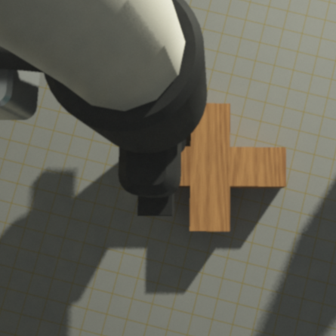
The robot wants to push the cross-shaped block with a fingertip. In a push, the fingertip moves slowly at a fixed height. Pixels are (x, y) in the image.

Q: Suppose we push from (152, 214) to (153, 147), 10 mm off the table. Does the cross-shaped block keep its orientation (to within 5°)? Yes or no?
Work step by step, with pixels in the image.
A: In the image, it goes mostly up.
The center of mass is at (210, 168).
The push's line passes left of the center of mass.
Pushing up, left of the center of mass, turns it clockwise.
Answer: No
